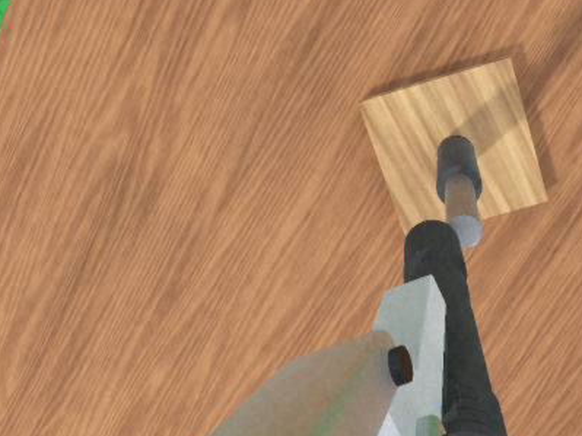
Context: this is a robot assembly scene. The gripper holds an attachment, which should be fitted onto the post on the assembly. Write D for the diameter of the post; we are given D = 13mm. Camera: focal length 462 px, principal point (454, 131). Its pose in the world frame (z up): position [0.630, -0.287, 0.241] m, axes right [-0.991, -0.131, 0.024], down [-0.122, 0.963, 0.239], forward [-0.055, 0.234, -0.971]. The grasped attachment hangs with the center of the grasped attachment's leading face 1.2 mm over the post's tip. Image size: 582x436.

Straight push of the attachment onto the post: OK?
No. Tilt the attachment's back end 4.4° left and 2.8° away from the camera, pivoting on its leading end. Move the attachment 11.5 mm right and 4.3 mm toward the camera. Then guide it straight on.
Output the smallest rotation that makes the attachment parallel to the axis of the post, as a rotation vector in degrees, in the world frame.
[-3, 4, 0]
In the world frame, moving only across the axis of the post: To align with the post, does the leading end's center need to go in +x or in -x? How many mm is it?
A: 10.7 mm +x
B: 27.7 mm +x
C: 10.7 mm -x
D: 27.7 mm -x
C
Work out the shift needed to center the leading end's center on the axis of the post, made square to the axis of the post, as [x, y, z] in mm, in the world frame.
[-10.7, -6.0, 0.0]
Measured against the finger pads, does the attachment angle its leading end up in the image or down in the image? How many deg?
0.0°
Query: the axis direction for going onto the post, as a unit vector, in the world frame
[0.00, 0.00, -1.00]
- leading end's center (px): (431, 245)
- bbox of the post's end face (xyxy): [445, 215, 481, 248]
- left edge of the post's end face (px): (445, 232)
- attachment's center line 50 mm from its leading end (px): (442, 331)
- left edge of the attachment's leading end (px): (404, 247)
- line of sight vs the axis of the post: 26.2°
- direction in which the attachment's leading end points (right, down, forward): [-0.10, -0.19, 0.98]
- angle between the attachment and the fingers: 6.4°
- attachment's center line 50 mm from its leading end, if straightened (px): (427, 340)
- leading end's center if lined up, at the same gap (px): (463, 233)
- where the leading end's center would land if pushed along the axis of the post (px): (431, 244)
